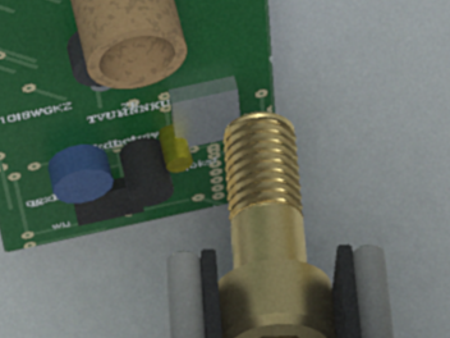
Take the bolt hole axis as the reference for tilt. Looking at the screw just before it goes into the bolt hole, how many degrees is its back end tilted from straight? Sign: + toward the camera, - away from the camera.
+4.5°

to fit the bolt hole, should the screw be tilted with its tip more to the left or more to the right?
left

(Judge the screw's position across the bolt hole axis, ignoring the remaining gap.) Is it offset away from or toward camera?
Away

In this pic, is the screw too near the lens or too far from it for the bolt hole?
Too far

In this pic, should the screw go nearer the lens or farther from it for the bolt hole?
Nearer

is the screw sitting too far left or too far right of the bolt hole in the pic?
too far right
